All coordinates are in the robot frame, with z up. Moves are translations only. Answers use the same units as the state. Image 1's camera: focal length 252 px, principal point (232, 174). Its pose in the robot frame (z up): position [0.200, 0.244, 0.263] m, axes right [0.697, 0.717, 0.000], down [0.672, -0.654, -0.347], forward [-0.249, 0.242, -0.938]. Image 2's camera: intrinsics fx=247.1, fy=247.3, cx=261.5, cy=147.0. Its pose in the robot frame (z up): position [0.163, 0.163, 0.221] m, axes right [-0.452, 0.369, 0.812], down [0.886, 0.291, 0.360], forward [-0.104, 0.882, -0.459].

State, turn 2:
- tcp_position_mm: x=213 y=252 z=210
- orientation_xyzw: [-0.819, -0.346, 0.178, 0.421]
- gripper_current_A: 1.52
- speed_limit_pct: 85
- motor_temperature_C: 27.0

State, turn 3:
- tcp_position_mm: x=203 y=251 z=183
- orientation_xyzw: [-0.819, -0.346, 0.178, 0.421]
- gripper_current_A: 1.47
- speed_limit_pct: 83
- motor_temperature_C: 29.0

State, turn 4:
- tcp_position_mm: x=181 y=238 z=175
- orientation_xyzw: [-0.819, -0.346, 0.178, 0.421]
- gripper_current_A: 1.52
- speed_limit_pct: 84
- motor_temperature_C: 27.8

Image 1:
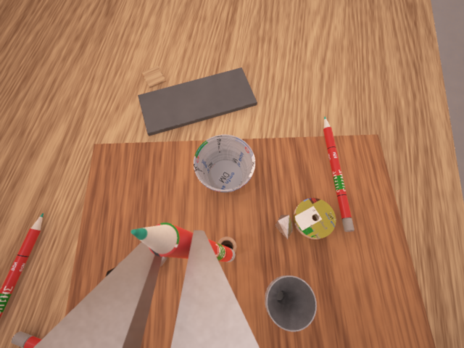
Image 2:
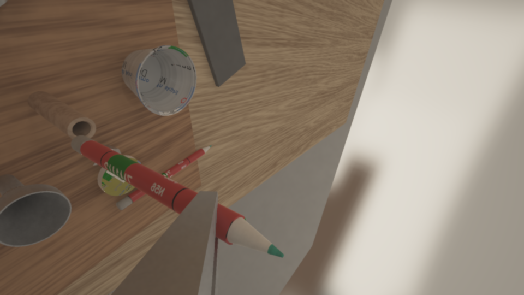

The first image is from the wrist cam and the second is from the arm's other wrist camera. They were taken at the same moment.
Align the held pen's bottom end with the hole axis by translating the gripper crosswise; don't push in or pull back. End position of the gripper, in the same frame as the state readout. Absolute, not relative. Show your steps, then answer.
Now at x=181 y=238 z=175
Move by x=-6 y=3 z=0
x: 181 - 6 = 175
y: 238 + 3 = 241
z: 175 + 0 = 175
Final answer: x=175 y=241 z=175
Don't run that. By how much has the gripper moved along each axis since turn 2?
x=-32 y=-14 z=-35
